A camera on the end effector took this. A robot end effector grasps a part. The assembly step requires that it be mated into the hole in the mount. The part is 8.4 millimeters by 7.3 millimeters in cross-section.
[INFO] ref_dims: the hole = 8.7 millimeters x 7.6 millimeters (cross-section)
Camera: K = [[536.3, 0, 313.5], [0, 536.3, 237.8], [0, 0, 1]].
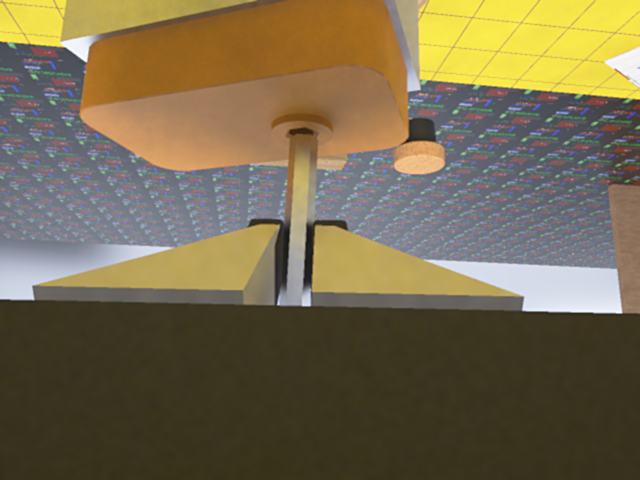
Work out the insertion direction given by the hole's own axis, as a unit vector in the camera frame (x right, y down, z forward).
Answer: [0.02, -0.97, 0.23]
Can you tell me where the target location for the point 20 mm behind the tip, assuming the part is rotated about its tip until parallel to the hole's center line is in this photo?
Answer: (302, 202)
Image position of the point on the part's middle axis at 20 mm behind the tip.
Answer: (300, 202)
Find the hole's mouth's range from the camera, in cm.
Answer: 16.2 cm
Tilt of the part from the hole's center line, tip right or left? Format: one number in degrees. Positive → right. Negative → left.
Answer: 2
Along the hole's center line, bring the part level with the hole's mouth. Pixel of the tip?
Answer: (304, 134)
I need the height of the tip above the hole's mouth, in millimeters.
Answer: 1.2
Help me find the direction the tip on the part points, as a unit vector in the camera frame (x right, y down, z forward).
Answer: [0.05, -0.97, 0.26]
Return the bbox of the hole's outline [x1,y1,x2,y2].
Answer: [288, 128, 315, 140]
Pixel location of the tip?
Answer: (304, 138)
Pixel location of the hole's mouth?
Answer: (301, 134)
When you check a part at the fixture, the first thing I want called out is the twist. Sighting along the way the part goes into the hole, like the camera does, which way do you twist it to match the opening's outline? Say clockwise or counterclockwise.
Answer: counterclockwise
